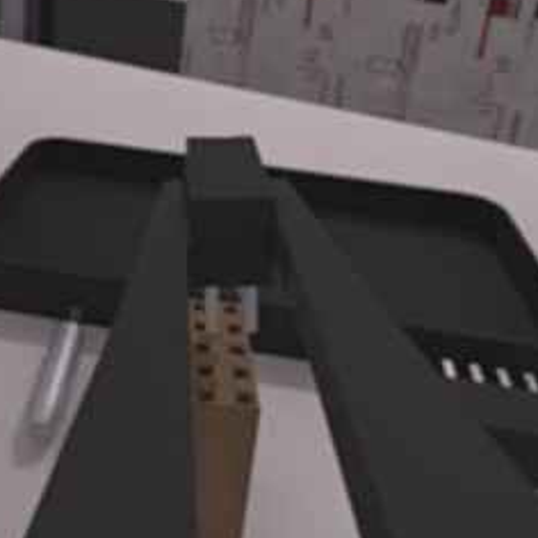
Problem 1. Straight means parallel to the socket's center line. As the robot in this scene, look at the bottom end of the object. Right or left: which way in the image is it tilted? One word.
right
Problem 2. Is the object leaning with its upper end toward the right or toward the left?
Its upper end is leaning toward the left.
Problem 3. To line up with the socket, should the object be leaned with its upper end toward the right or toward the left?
Its upper end should be leaned toward the right.
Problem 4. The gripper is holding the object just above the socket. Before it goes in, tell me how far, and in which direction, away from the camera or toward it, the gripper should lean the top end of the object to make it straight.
4 degrees, toward the camera
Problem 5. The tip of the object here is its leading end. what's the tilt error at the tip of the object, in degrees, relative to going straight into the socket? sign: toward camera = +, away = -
+4°
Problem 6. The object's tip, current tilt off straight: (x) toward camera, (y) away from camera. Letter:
x
